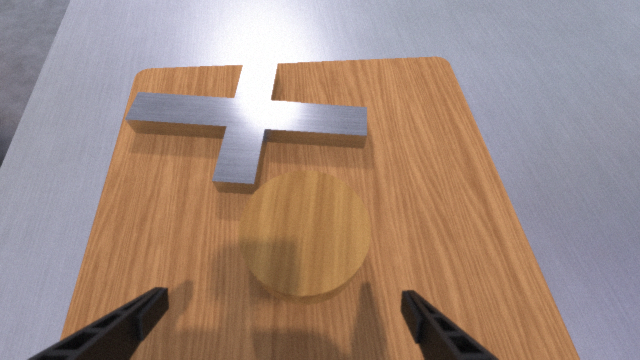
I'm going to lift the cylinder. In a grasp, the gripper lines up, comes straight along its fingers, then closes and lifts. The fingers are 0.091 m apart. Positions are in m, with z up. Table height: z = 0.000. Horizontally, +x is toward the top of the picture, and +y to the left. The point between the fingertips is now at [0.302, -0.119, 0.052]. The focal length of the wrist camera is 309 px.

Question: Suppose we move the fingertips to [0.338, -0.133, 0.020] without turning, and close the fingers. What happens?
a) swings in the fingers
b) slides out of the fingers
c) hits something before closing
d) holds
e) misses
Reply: d
